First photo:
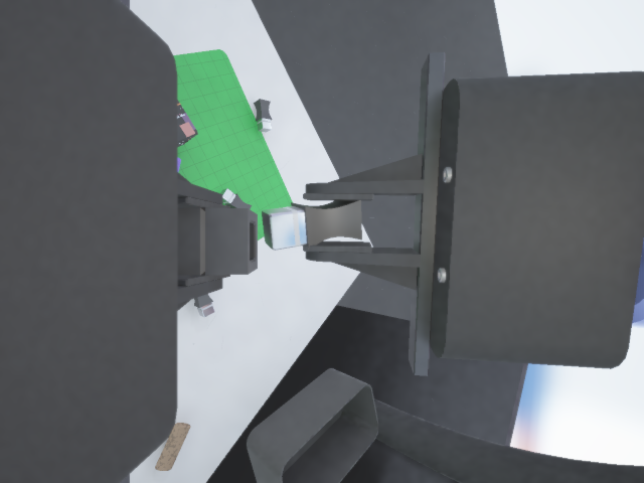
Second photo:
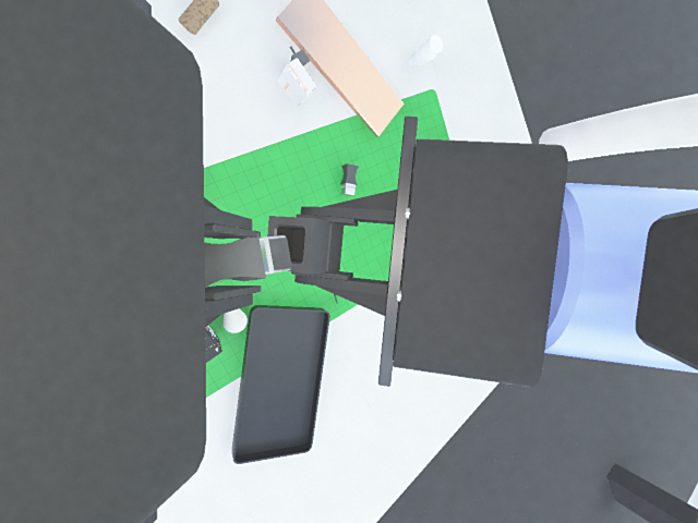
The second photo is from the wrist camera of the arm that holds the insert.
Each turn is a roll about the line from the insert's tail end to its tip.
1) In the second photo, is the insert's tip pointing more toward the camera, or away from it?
Away

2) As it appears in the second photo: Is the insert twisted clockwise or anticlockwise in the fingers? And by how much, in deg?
Anticlockwise, 6 degrees

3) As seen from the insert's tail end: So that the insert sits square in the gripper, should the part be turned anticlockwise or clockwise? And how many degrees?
Clockwise, 6 degrees
